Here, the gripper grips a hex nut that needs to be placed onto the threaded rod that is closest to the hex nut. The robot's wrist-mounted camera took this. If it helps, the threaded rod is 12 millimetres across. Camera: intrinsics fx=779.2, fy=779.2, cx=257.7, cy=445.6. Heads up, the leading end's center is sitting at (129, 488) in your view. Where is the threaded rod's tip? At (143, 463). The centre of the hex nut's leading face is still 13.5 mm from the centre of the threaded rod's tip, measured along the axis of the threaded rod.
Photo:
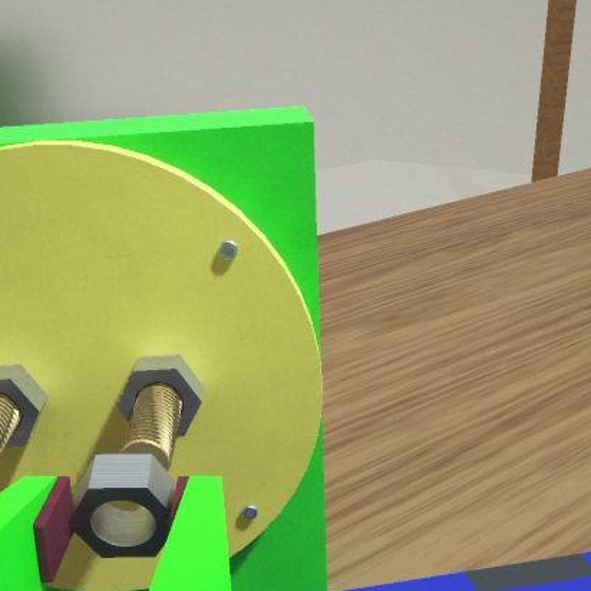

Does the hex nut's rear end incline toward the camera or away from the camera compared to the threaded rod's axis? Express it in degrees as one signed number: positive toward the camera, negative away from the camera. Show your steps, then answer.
If it were straight, the hex nut would be seen about 32° from end-on
It's seen about 43° from end-on
Its rear end leans 43 - 32 = 11° away from the camera, so its leading end points toward the camera
Answer: -11

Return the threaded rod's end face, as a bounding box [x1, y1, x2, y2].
[117, 440, 169, 485]

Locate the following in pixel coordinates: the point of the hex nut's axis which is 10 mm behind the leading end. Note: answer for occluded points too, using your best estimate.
(123, 523)

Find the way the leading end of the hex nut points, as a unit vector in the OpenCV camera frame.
[-0.02, -0.63, 0.77]

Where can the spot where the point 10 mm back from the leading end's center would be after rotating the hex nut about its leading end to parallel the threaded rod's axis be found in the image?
(121, 515)

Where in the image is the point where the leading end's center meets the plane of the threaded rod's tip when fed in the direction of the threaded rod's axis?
(137, 457)
